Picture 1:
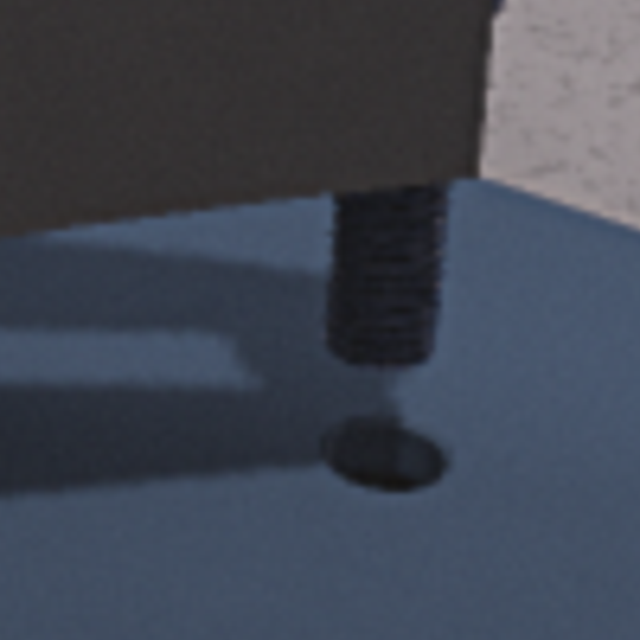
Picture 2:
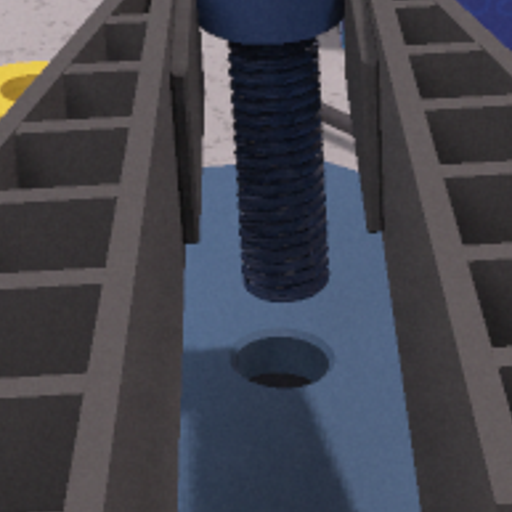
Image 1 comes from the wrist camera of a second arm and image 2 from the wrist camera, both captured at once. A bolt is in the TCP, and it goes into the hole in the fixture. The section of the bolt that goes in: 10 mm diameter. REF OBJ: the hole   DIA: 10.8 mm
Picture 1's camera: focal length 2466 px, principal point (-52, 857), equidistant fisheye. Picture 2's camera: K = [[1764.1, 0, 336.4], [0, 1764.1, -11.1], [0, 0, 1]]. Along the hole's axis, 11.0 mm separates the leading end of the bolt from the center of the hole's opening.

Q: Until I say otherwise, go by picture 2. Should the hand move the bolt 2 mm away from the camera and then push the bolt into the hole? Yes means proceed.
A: No. Tilt the bolt's rear end 5 deg right, pivoting on its lower end. Then make that move, and slide it straight in.
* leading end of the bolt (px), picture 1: (379, 347)
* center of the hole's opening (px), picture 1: (386, 452)
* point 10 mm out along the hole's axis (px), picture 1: (396, 357)
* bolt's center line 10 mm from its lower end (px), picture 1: (388, 241)
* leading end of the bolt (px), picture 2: (286, 281)
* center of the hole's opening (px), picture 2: (282, 357)
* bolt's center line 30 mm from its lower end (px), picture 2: (272, 33)
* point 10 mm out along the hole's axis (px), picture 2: (285, 281)
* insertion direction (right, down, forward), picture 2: [-0.05, 0.93, 0.37]
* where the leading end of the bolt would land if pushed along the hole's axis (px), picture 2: (282, 364)
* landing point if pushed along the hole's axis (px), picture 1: (369, 451)
